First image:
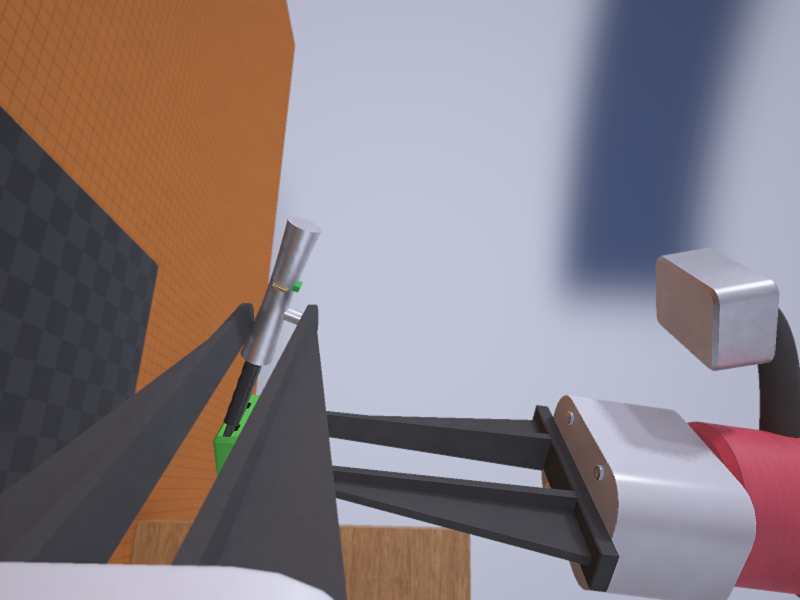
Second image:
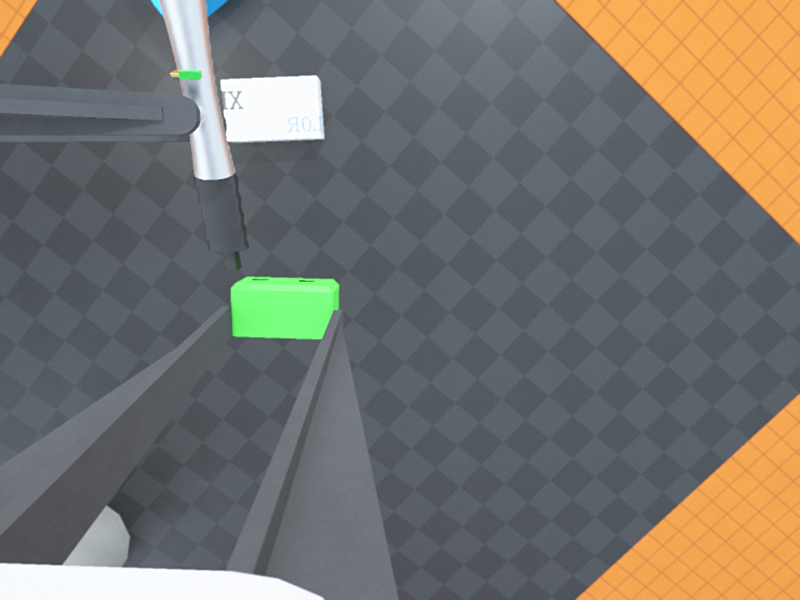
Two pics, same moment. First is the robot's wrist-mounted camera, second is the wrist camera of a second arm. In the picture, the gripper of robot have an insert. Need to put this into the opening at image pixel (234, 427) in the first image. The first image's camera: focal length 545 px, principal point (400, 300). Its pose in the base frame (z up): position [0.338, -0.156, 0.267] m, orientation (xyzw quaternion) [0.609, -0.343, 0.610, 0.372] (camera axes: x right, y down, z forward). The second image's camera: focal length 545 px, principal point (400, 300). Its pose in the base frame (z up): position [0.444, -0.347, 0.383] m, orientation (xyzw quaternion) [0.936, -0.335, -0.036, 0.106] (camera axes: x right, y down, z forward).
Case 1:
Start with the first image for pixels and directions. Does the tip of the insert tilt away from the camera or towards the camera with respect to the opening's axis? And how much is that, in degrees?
Away, 9°
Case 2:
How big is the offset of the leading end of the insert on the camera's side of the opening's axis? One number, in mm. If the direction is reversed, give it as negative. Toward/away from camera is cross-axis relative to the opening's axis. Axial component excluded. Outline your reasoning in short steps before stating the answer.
The first image: tip at (228, 433), opening at (234, 427)
The second image: tip at (232, 269), opening at (260, 279)
Let g be the gap along the axis, d the offset away from the first image's camera, and s the offset to the right in the first image
s ≈ -2.2 mm
In the first image it looks -1.5 mm out along the axis: 0.85 g + 0.53 d = -1.5
In the second image it looks -8.1 mm across the axis (right is positive): 1.0 d + 0.08 s = -8.1
Solving: g = 3.2 mm, d = -7.9 mm
Answer: 7.9
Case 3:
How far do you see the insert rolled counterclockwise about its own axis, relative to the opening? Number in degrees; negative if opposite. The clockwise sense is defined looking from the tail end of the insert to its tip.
0
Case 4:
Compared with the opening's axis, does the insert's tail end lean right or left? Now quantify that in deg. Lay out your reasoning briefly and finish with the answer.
Tip at (228, 433)
50 mm back along its center line: (275, 303)
If it were straight, that would be at (213, 289)
The difference has a component of 59.9 px right
At about 3.47 px/mm, that's 59.9 / 3.47 = 17.3 mm
Its tail end leans asin(17.3 / 50) = 20° that way, so its tip points left
Answer: Right, 20°
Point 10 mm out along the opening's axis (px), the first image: (232, 402)
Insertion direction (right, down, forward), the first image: [-0.02, 0.94, 0.34]
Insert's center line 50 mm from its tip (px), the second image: (201, 102)
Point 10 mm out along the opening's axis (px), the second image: (259, 247)
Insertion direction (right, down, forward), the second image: [-0.03, 0.98, 0.20]
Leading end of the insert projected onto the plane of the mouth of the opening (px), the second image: (233, 279)
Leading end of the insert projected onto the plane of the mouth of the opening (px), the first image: (229, 441)
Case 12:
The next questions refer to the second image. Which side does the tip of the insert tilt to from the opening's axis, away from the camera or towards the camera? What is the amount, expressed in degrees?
Away, 21°
